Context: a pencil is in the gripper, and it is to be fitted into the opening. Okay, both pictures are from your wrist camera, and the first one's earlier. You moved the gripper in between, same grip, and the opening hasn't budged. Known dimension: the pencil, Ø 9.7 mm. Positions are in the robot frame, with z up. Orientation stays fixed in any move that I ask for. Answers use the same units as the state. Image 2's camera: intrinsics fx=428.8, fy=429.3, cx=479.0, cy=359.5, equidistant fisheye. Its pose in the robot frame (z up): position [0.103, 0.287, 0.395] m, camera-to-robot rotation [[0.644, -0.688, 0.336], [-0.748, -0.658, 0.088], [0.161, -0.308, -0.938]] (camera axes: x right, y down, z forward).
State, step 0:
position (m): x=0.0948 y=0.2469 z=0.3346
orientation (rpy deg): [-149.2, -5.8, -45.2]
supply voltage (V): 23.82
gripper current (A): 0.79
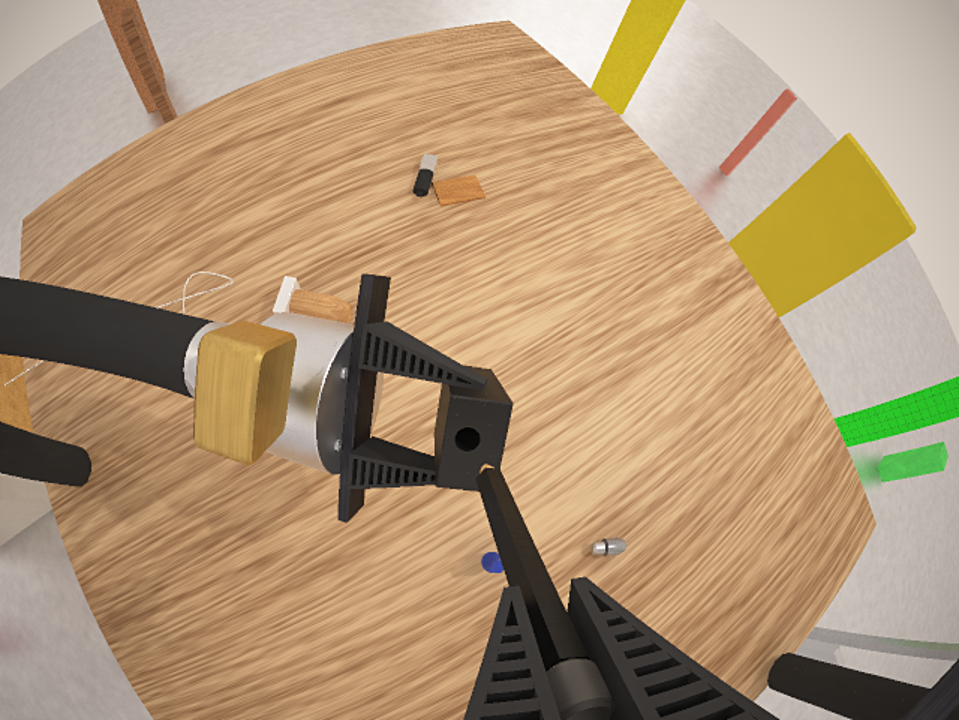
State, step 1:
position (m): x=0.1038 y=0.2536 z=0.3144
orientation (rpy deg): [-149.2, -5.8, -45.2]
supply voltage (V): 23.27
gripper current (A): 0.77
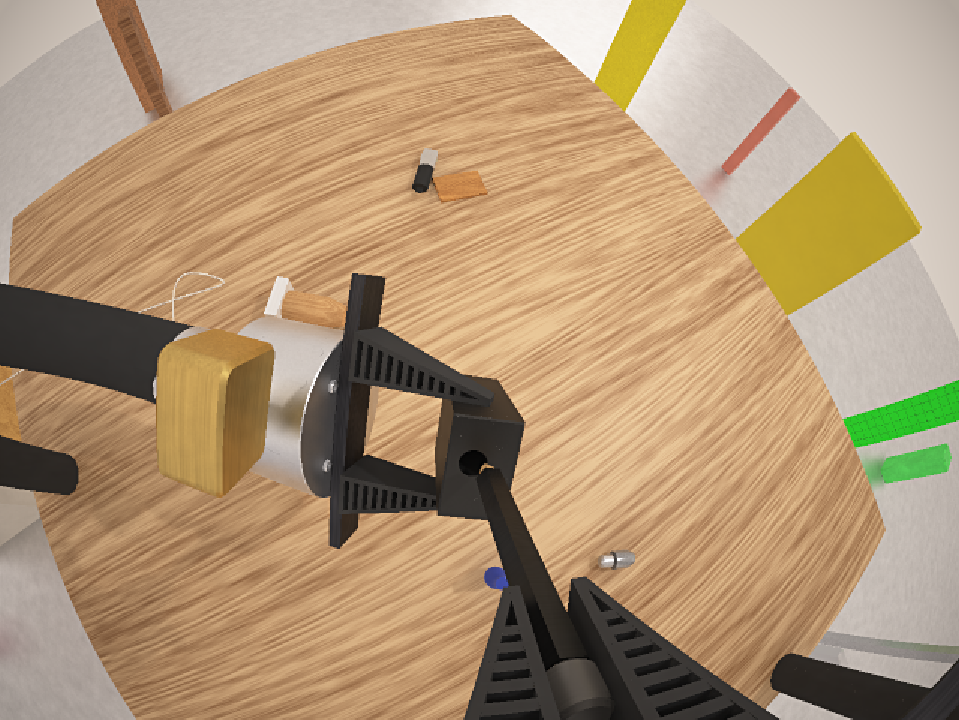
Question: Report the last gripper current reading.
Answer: 0.77 A
